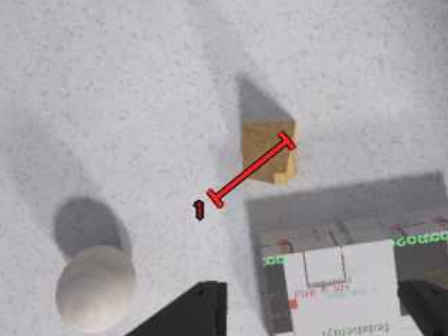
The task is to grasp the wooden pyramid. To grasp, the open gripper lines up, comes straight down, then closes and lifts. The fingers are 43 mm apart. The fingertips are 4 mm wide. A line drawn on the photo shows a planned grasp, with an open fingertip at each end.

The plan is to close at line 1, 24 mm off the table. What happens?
It slips out as the fingers close.
